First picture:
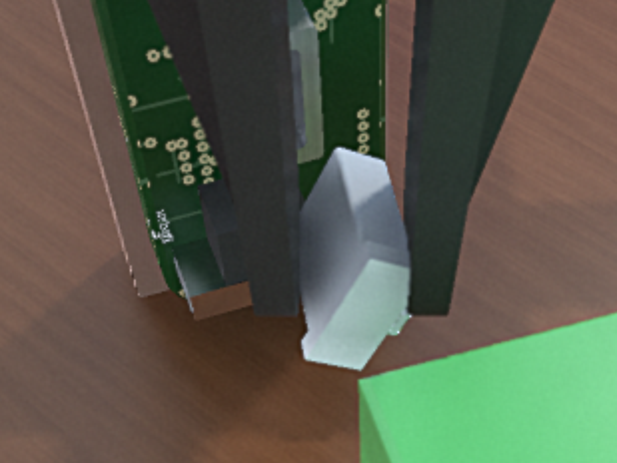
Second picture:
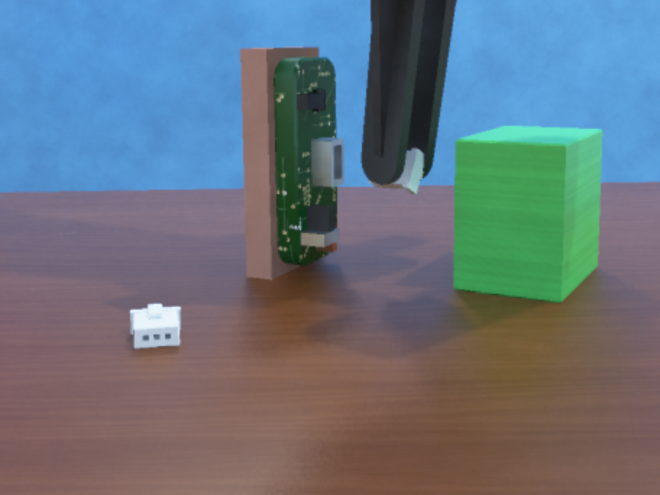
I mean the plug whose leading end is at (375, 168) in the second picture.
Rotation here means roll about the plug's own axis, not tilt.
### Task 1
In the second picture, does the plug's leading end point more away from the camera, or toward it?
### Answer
away

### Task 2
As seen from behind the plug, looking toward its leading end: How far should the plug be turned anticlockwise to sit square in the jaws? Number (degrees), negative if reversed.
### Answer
27

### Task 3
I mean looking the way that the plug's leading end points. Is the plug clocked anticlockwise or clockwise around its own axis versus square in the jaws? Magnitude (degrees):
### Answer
27 degrees clockwise

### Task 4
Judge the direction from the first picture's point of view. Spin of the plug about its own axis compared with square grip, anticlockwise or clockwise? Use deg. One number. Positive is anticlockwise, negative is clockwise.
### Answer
-27
